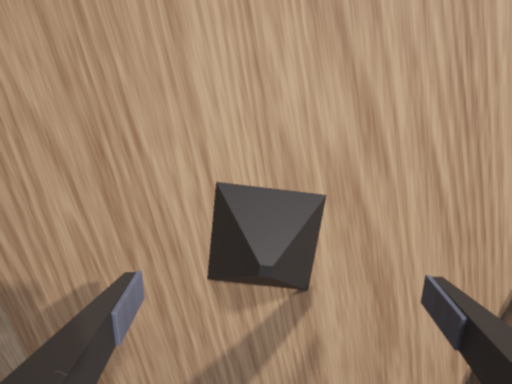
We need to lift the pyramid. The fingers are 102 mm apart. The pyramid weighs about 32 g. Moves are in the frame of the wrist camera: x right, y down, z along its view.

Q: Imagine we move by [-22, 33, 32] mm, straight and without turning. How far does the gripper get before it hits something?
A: All the way
